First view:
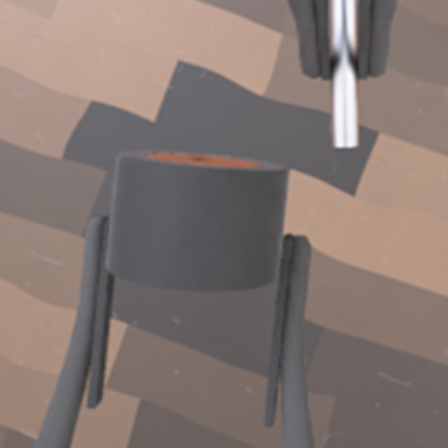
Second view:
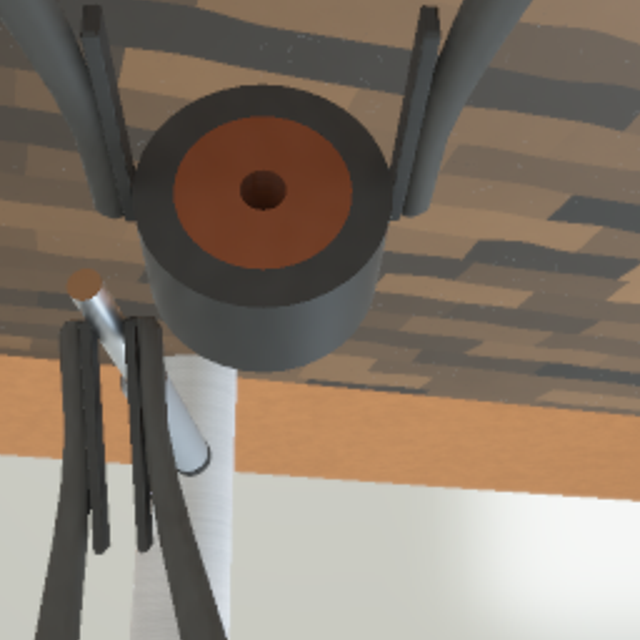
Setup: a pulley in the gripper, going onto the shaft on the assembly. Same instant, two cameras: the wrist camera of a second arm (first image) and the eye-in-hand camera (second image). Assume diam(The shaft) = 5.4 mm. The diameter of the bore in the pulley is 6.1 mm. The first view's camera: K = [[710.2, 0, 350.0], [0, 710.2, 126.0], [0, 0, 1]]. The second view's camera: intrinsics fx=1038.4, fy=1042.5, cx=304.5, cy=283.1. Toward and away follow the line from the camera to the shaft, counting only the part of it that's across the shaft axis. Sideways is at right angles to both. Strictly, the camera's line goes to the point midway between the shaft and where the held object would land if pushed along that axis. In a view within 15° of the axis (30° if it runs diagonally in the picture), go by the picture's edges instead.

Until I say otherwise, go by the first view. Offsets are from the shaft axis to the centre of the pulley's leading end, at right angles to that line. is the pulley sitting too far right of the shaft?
no
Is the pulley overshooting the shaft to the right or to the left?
left
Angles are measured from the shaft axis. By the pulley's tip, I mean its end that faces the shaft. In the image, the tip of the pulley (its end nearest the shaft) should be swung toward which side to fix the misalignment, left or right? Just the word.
left
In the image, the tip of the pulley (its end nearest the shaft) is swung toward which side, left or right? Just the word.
right
